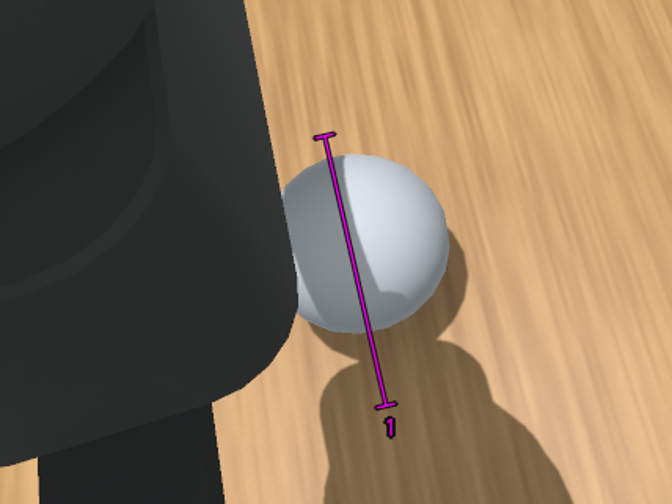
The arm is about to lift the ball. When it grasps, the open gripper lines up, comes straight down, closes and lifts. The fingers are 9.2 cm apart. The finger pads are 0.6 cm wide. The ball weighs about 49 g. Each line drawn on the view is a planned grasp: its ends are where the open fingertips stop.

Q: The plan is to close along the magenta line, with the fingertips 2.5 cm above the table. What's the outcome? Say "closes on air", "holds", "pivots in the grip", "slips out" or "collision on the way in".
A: holds
